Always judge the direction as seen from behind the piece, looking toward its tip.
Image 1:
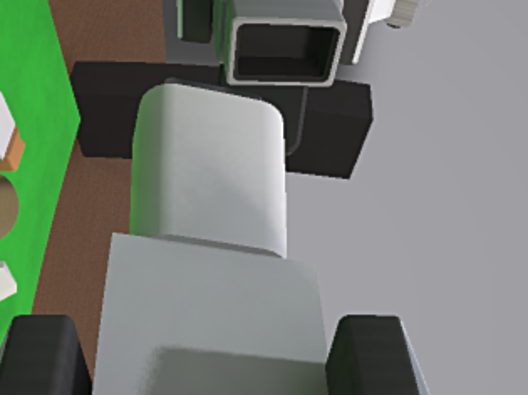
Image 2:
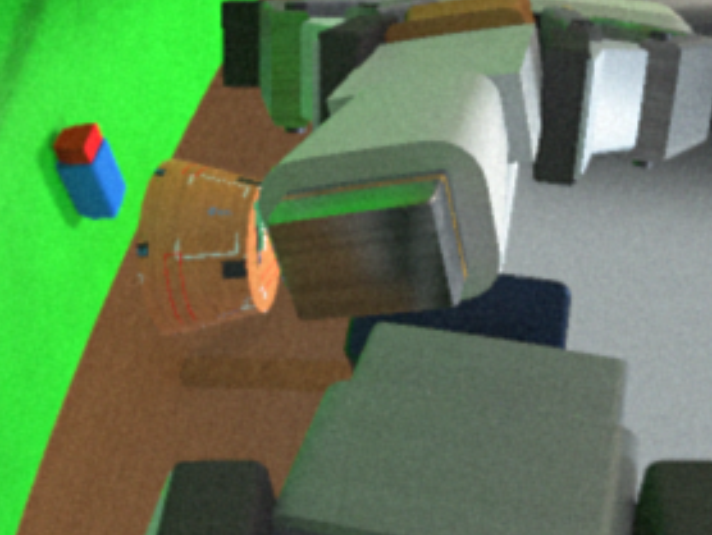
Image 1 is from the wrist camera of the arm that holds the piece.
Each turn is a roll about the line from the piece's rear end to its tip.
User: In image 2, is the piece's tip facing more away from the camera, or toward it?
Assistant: Toward
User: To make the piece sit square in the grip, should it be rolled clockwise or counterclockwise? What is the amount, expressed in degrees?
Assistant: 13° counterclockwise
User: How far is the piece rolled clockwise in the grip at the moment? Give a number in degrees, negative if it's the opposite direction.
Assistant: 13
